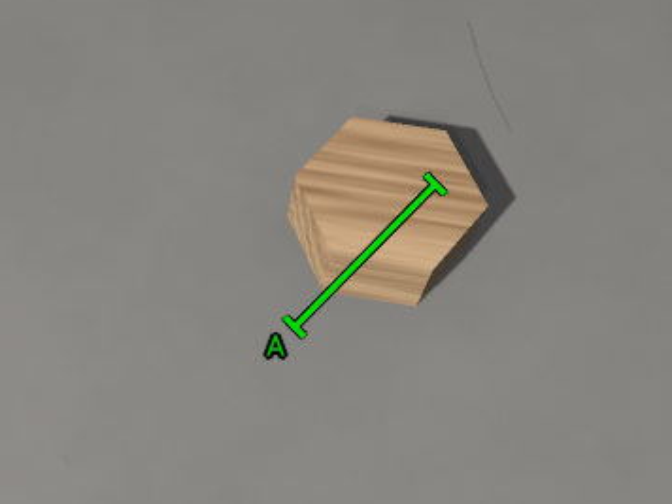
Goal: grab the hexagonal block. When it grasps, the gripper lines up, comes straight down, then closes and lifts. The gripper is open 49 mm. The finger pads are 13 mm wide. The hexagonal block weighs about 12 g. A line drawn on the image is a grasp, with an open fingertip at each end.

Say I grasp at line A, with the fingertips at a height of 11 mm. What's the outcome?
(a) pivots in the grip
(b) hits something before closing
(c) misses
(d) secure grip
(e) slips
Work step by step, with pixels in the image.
Open fingertips: (294, 326) and (435, 184)
Way in: a finger hits the hexagonal block at (459, 185).
Answer: b
